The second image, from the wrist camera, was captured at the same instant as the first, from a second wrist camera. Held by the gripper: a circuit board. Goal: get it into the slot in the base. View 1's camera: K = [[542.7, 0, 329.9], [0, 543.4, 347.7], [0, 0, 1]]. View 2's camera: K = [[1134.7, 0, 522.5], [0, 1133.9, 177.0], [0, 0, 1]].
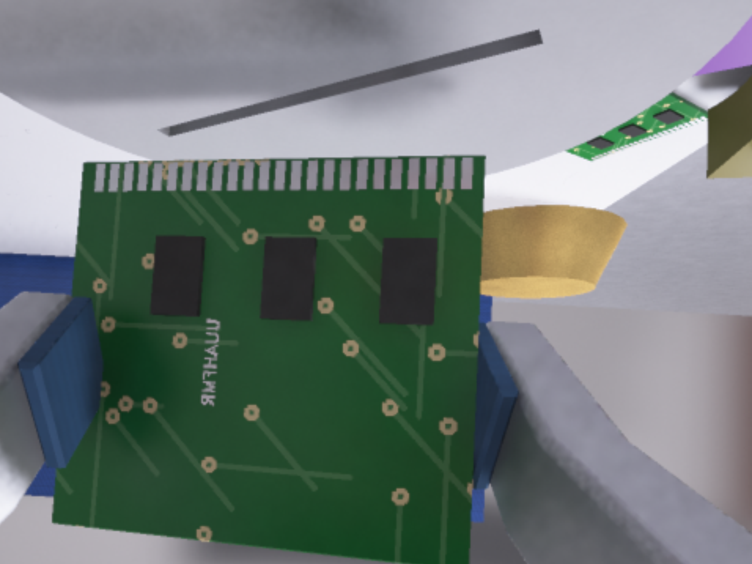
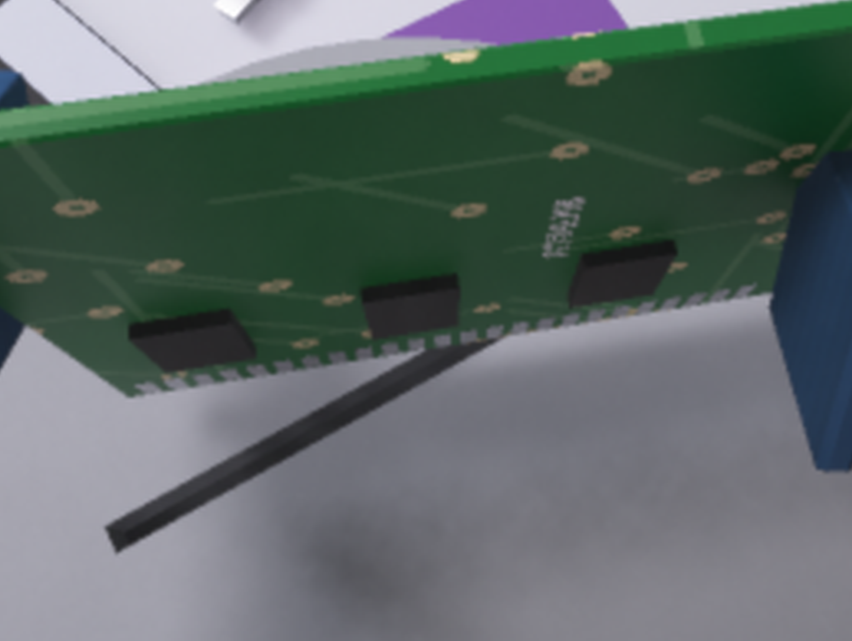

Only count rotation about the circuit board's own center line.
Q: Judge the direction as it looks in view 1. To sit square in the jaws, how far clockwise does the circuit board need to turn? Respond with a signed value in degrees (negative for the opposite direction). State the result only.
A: 13

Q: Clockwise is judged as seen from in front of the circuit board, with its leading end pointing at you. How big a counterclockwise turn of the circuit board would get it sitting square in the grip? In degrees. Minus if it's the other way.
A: 13
